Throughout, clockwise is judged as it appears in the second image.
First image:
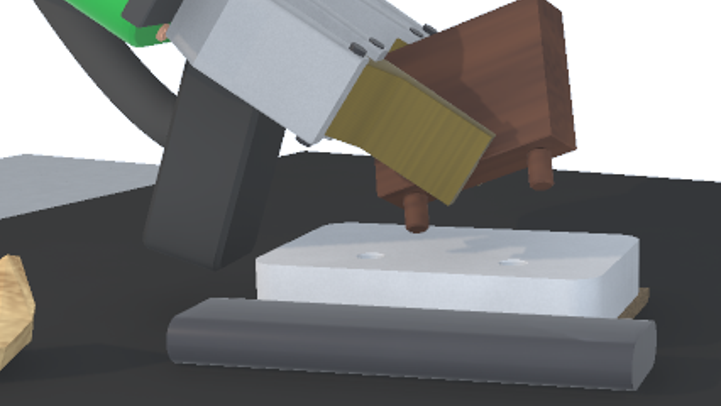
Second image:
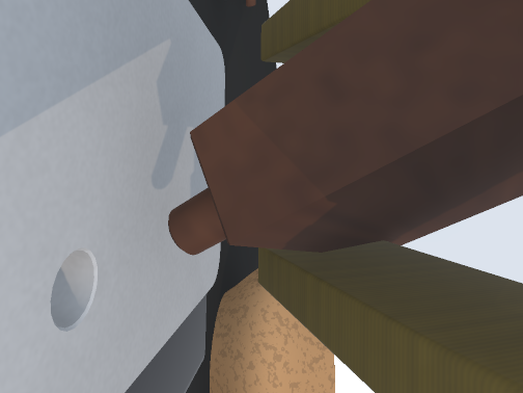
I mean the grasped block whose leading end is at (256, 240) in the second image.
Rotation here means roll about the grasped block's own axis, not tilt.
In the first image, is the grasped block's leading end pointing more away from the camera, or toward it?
toward

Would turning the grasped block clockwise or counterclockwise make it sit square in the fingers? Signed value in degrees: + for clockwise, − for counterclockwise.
-15
